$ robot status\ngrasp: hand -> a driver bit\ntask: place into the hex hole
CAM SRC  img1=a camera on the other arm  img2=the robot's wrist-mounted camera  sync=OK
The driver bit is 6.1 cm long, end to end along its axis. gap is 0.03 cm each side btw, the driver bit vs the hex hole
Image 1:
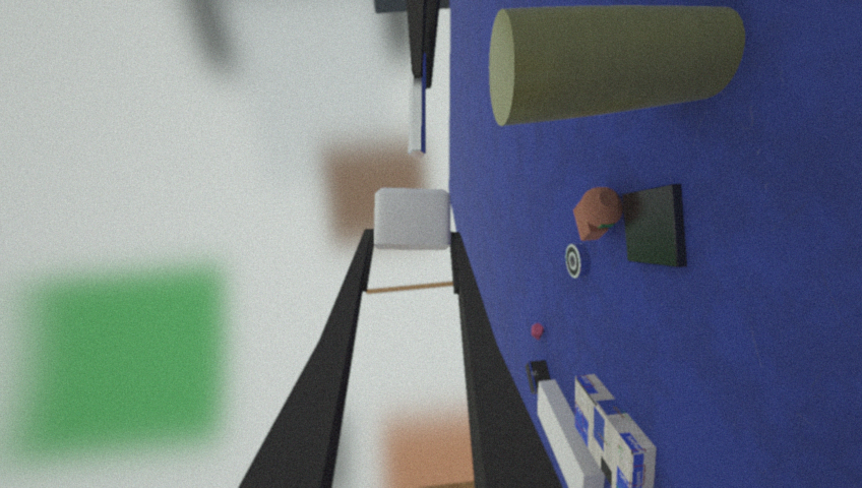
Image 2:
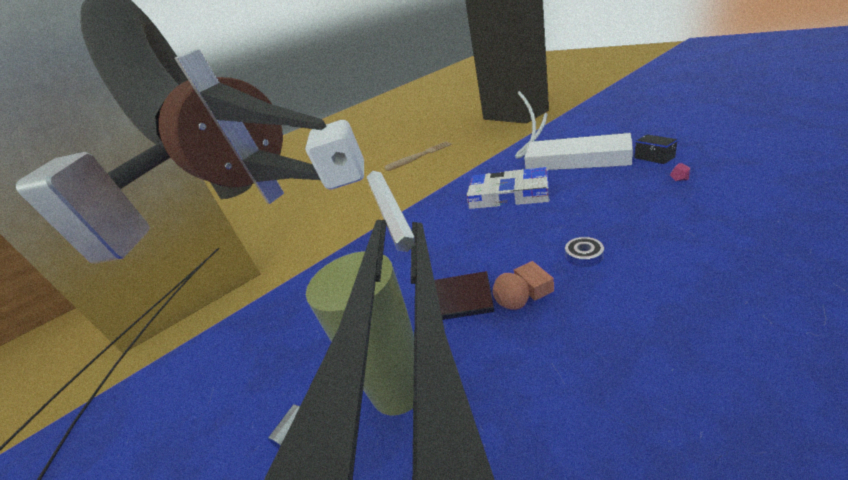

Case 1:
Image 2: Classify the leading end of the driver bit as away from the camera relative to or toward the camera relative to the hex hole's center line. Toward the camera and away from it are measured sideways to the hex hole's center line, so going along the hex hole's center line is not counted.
toward

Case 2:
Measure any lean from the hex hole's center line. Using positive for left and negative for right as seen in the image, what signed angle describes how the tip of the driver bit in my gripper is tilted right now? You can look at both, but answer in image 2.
10°

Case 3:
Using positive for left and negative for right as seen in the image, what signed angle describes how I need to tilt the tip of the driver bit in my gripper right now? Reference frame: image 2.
-10°

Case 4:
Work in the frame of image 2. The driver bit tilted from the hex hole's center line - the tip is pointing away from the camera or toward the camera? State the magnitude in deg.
away, 4°

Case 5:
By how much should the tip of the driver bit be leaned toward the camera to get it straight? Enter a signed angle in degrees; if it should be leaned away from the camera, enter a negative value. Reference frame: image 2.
4°

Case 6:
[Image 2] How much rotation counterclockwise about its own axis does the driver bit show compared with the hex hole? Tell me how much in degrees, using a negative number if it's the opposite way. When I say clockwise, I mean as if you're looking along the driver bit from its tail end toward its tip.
-7

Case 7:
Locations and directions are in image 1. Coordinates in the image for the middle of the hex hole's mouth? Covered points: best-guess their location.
(406, 196)

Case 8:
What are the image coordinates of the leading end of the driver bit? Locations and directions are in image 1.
(417, 154)

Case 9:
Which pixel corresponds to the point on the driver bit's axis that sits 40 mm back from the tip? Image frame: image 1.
(417, 86)

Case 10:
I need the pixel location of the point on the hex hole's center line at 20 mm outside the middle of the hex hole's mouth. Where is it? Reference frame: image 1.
(407, 152)

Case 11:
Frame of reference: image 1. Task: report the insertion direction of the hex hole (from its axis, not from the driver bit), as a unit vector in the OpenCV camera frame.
[-0.01, 0.99, -0.11]

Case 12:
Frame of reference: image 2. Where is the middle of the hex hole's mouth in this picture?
(339, 158)

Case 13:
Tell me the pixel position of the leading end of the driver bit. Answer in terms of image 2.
(374, 178)

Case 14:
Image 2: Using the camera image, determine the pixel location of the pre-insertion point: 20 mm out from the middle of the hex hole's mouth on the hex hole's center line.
(337, 175)

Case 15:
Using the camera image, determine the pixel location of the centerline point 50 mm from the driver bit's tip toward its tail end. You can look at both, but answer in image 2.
(398, 229)

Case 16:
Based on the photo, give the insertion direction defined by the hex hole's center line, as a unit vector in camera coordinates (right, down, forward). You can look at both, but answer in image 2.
[-0.13, -0.61, 0.78]

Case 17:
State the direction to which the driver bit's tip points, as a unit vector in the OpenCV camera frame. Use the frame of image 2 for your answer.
[-0.30, -0.55, 0.78]

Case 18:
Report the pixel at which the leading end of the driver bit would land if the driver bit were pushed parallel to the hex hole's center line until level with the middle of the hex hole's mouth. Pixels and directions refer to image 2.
(373, 156)

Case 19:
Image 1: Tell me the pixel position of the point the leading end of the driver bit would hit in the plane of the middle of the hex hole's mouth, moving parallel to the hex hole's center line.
(416, 205)
